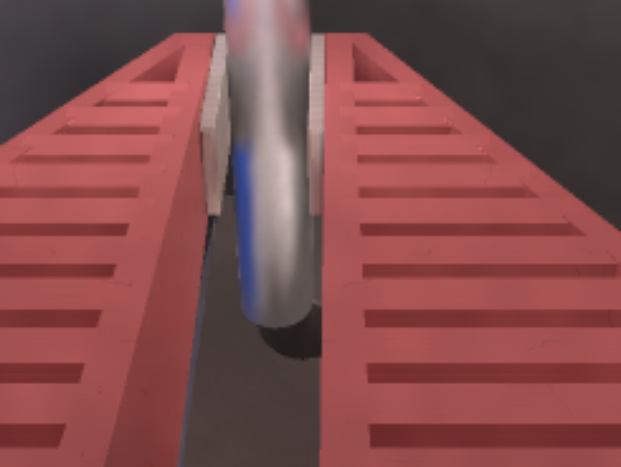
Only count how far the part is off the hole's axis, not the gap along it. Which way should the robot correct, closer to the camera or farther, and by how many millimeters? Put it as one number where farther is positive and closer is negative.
+5.3 mm
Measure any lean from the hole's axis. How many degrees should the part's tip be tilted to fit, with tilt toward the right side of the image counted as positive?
-13°
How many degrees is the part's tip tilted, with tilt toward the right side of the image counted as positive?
13°
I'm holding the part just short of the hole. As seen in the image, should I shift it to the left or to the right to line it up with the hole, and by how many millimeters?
To the right, 3.5 mm
